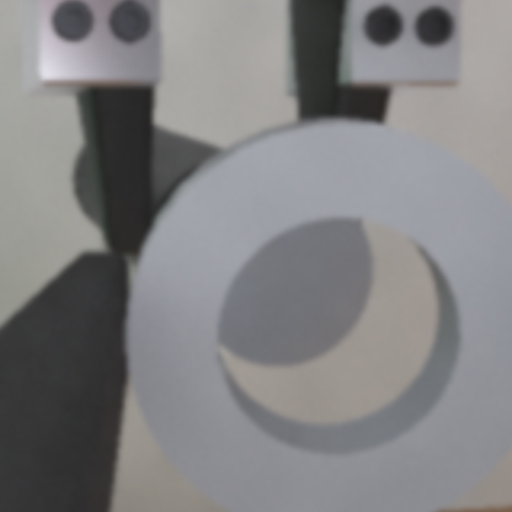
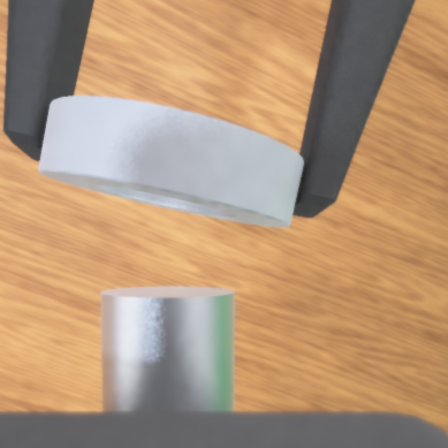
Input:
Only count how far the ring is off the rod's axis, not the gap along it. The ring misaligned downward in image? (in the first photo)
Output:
Yes
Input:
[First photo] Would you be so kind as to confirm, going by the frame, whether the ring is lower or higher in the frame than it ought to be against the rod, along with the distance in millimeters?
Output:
Lower, 1.9 mm
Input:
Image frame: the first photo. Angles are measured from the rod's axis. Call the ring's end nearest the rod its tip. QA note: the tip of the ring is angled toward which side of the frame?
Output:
Right
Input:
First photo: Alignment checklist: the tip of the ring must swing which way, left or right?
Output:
left
